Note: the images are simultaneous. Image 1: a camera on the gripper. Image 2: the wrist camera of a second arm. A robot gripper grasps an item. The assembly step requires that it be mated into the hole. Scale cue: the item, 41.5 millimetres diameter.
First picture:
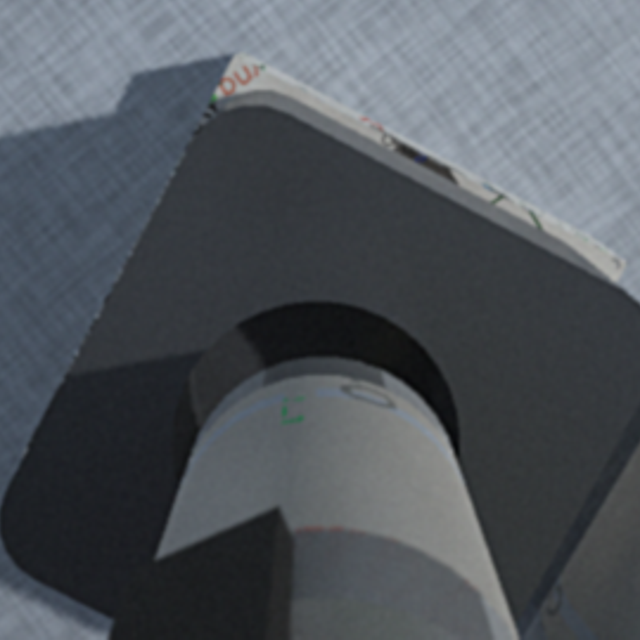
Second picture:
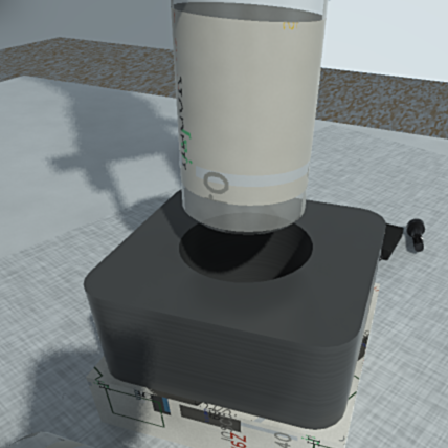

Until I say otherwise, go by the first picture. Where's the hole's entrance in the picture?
(316, 442)
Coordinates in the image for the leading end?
(322, 487)
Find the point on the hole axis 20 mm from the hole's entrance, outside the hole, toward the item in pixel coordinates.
(318, 501)
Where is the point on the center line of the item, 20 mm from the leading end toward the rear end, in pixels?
(323, 552)
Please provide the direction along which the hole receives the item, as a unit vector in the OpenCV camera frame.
[-0.02, -0.05, 1.00]
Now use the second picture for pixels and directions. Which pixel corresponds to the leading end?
(244, 208)
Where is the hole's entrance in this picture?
(246, 243)
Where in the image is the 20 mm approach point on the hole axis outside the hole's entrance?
(245, 192)
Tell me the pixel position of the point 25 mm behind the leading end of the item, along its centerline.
(246, 133)
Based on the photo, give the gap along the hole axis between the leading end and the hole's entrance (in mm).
14.7 mm
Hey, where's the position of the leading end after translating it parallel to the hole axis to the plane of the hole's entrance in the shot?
(245, 245)
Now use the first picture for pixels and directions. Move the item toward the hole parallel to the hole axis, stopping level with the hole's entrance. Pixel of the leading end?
(320, 446)
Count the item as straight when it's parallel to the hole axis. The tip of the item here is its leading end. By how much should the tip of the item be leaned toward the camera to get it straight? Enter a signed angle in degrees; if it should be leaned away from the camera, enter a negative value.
2.9°
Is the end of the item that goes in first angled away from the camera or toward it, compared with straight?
away
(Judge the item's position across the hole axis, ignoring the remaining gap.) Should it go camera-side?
Yes.
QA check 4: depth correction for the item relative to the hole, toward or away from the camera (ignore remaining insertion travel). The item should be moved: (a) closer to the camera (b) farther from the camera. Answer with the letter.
a
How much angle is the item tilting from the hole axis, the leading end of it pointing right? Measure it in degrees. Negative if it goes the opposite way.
0.9
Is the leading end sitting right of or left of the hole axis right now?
Right
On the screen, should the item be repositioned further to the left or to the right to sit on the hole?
It should be repositioned further to the left.
